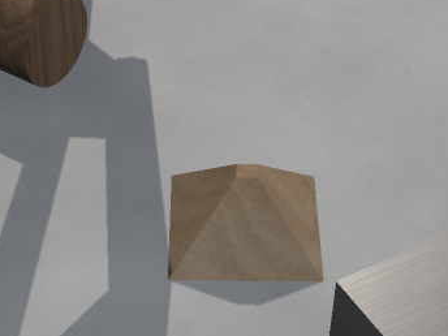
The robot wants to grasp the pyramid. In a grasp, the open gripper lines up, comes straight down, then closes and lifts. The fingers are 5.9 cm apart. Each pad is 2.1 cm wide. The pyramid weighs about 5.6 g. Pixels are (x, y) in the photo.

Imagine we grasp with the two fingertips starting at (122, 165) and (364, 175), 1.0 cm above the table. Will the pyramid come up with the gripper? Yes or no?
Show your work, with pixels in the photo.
Way in: clear.
The fingers overlap it by 0.8 cm from their tips.
They meet a corner or a slope.
That's too steep for friction to hold.
Answer: No
